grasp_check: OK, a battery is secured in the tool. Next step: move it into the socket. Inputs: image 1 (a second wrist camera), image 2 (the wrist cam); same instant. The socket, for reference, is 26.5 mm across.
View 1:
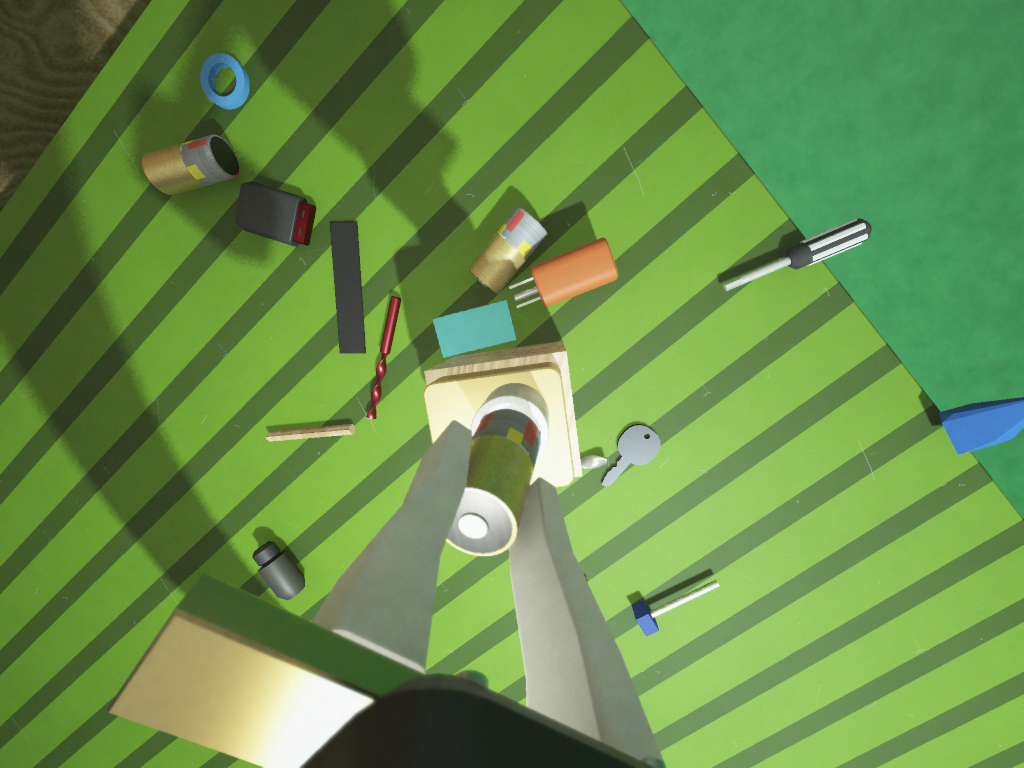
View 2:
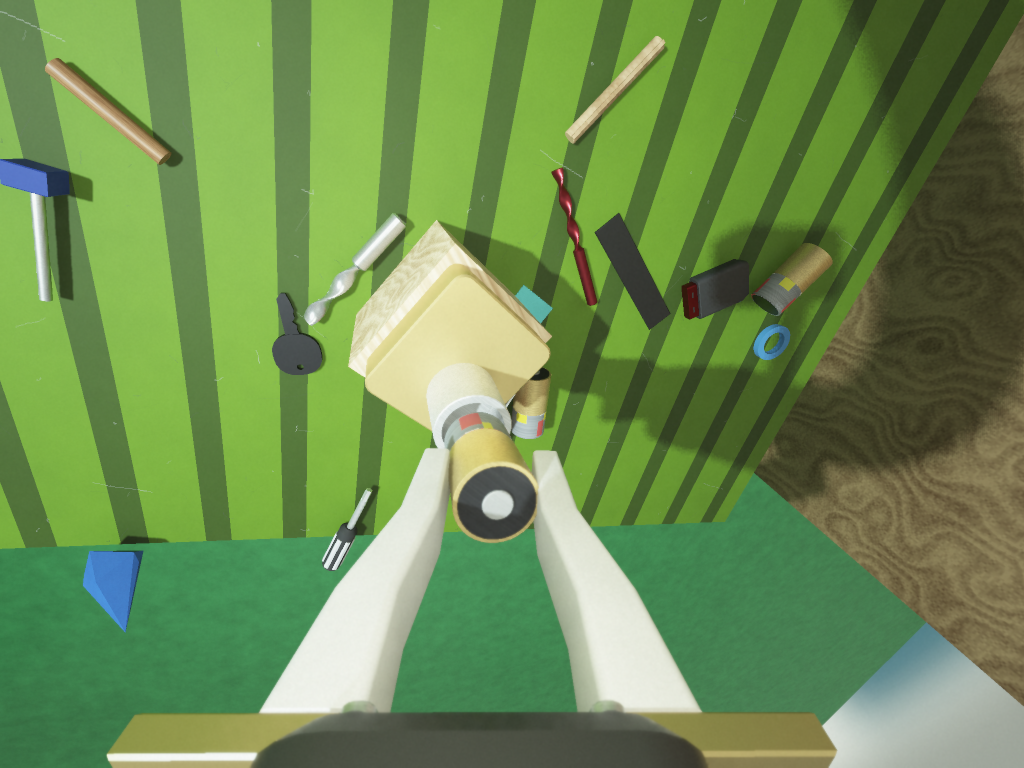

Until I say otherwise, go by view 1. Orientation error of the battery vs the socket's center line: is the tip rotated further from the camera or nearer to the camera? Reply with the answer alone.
nearer
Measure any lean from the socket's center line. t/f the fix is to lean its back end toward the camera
true
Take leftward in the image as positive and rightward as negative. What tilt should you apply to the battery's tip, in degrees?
1.7°
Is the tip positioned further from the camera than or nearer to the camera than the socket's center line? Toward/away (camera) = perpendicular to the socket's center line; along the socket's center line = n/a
nearer
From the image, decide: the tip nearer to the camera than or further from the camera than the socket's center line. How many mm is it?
nearer, 1.0 mm
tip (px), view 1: (509, 437)
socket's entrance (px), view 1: (509, 434)
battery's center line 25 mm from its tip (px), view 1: (494, 473)
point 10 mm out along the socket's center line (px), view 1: (506, 441)
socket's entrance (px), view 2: (473, 430)
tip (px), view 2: (476, 442)
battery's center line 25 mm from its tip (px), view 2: (485, 468)
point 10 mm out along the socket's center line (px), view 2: (478, 444)
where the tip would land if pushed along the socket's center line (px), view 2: (473, 432)
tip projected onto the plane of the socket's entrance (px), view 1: (510, 432)
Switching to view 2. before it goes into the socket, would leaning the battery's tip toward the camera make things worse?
no
